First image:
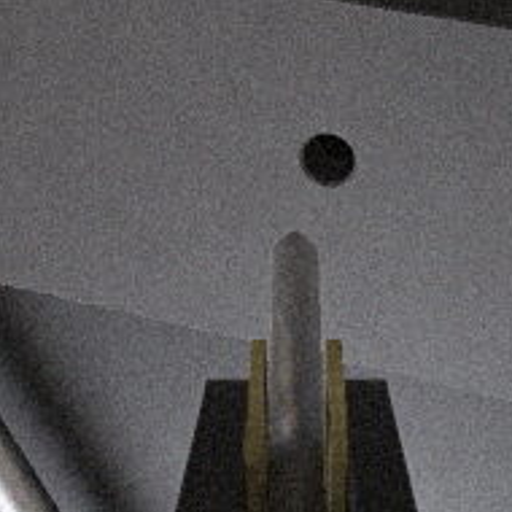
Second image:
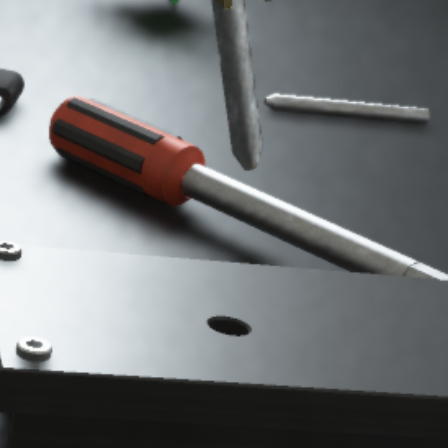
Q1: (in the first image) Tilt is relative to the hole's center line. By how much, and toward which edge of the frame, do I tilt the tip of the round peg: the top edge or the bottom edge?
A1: 11° toward the bottom edge
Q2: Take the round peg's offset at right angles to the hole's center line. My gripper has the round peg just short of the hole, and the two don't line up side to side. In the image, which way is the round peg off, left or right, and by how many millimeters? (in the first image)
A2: Right, 4 mm
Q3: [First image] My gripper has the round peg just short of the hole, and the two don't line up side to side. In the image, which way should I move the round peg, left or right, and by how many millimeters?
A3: Left, 4 mm
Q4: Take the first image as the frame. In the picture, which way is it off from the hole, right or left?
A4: right
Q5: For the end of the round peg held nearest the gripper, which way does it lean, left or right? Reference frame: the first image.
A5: right
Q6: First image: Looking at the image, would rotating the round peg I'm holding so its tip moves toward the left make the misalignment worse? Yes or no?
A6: Yes
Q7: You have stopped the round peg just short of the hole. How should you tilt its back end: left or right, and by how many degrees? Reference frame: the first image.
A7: Left, 16°
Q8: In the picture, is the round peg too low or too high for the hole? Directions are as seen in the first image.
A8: It's too high in the picture.
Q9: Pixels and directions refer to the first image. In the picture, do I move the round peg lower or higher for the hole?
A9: Move it lower in the picture.
